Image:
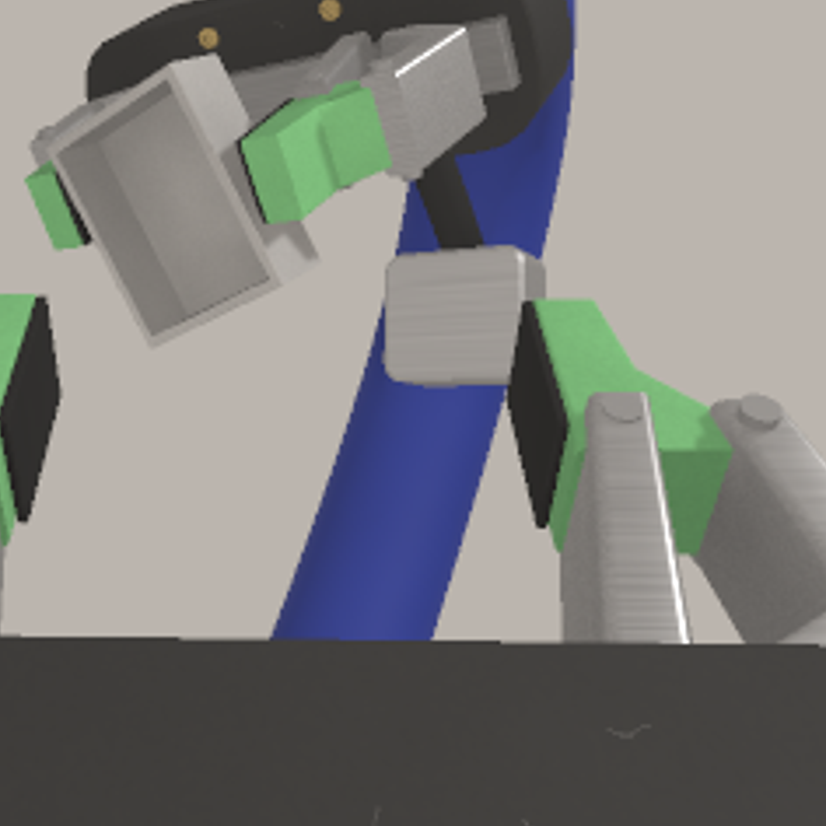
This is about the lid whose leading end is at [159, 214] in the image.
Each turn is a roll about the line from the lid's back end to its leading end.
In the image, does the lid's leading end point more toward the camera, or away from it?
toward
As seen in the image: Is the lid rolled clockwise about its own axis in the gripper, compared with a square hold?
no
